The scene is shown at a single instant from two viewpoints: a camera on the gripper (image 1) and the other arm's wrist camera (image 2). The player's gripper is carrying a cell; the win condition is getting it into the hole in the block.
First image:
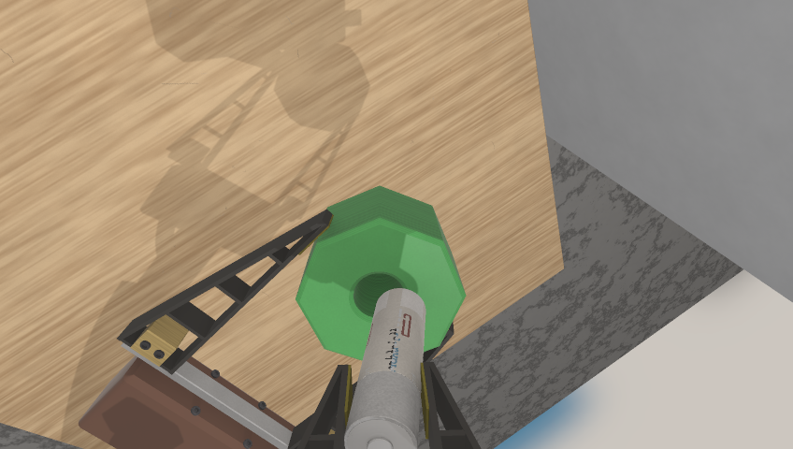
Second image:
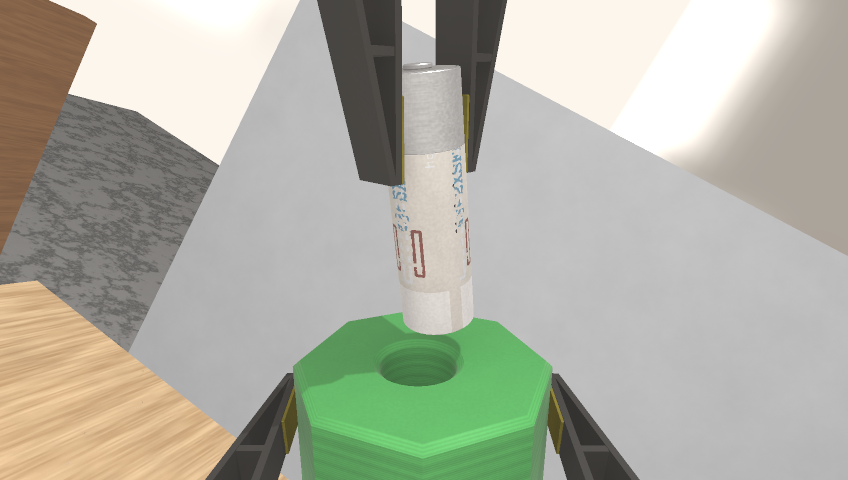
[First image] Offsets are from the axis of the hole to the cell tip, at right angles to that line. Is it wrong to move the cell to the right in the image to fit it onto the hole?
Yes
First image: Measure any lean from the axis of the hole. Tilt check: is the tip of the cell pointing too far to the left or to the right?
right
